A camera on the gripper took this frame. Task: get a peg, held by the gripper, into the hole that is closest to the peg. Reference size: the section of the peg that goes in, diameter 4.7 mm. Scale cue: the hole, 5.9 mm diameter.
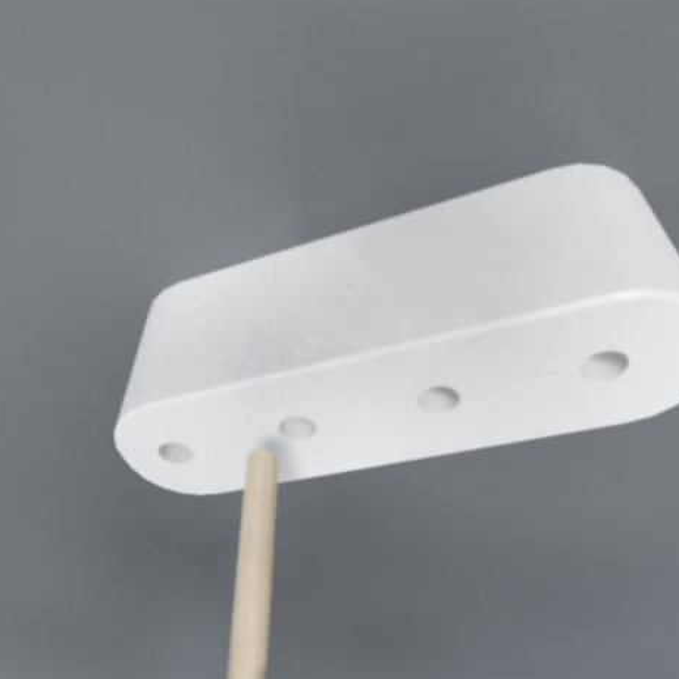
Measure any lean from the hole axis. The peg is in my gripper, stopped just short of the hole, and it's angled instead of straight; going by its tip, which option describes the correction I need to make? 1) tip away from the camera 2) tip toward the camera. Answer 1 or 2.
1

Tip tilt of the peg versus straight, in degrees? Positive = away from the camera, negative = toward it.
-7°

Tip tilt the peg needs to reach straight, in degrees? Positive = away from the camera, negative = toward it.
+7°

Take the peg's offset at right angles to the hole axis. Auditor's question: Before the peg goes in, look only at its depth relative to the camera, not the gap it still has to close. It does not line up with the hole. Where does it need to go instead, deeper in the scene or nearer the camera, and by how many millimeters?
Deeper in the scene, 1 mm

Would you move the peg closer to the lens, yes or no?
No

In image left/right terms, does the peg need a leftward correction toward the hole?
No

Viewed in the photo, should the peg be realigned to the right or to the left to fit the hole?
Right

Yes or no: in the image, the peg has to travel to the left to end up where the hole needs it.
No
